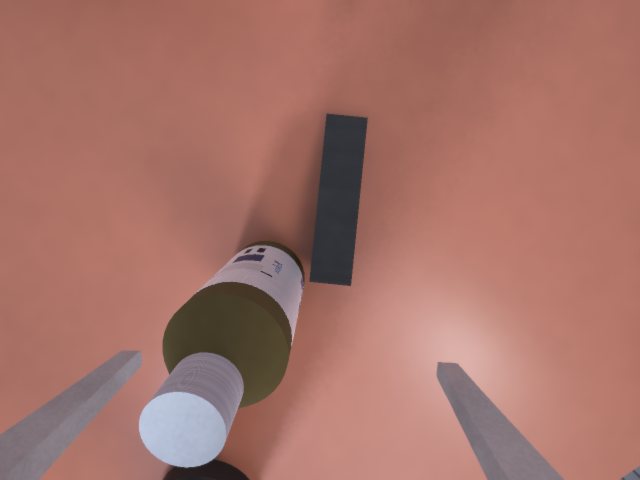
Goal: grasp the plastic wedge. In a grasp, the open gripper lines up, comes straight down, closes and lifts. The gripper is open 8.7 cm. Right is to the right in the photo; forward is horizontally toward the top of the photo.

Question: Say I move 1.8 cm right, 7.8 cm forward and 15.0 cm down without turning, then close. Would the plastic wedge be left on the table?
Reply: No.
